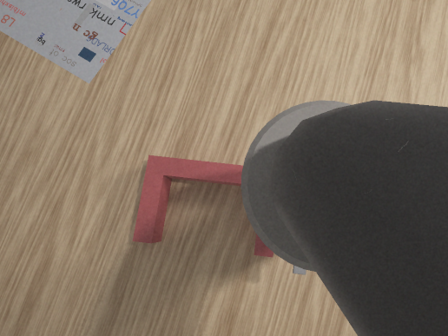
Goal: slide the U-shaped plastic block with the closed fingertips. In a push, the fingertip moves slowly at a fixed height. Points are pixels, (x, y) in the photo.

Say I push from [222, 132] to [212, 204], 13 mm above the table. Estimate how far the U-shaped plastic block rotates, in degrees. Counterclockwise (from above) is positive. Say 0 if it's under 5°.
0
